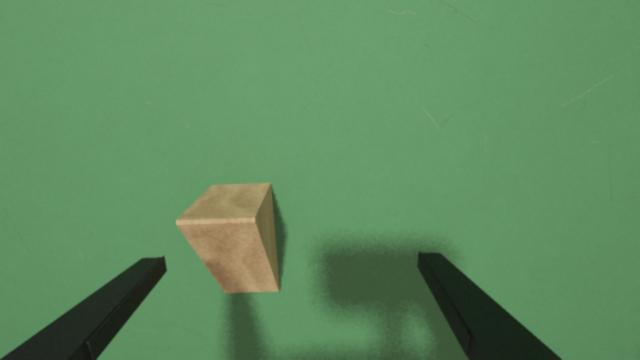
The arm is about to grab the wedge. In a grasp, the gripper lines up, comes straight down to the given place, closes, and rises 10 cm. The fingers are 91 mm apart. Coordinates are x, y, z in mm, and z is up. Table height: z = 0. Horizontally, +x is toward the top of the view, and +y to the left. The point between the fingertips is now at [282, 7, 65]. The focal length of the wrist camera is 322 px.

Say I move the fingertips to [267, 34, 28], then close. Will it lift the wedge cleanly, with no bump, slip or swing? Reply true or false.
true

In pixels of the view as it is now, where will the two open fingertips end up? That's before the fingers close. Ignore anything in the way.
[146, 250] and [335, 246]

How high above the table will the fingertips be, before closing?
28 mm

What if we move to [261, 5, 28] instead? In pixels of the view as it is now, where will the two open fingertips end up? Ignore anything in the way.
[209, 260] and [395, 257]

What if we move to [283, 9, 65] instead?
[158, 260] and [411, 256]

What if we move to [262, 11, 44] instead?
[182, 277] and [388, 273]

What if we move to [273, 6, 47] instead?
[189, 259] and [404, 255]
